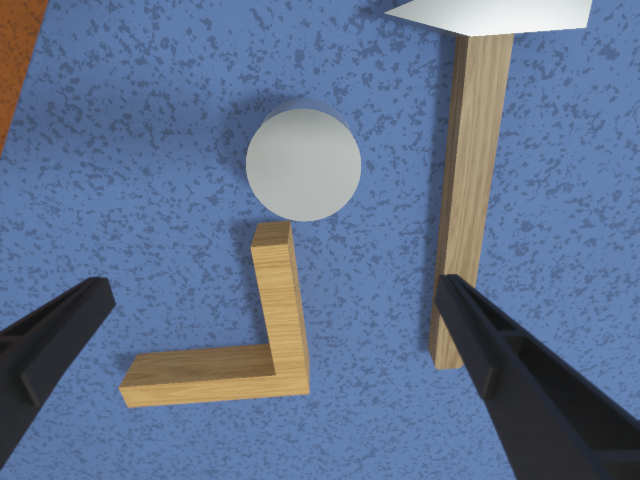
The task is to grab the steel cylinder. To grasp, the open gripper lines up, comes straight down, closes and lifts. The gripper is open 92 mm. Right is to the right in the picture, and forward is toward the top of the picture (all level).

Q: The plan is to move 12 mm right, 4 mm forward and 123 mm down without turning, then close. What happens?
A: It's held firmly, and lifts cleanly.

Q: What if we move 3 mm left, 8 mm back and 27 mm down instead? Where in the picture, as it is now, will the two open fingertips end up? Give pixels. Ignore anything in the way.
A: (147, 264) and (402, 262)

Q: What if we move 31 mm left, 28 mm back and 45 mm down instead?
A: (106, 283) and (323, 281)

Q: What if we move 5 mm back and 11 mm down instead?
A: (132, 283) and (424, 280)

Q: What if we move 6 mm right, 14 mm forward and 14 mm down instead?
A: (142, 225) and (448, 223)

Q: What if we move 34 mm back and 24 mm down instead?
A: (165, 327) and (405, 325)

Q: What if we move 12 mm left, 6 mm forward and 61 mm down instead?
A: (148, 194) and (366, 193)

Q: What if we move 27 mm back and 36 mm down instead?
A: (172, 292) and (400, 290)

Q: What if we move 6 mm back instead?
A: (118, 307) and (433, 304)
